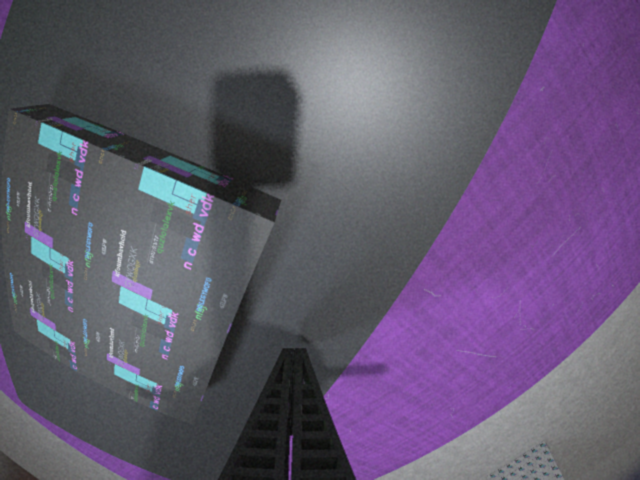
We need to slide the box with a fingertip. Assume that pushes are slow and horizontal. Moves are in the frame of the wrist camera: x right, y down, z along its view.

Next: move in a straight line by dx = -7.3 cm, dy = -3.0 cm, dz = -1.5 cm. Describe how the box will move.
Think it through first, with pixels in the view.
The push goes from (294, 357) to (138, 297).
In the view, it goes mostly left.
The center of mass is at (106, 281).
The push's line passes through the center of mass.
Pushing left, through the center of mass, slides it with almost no turn.
Answer: It slides along with almost no turn.
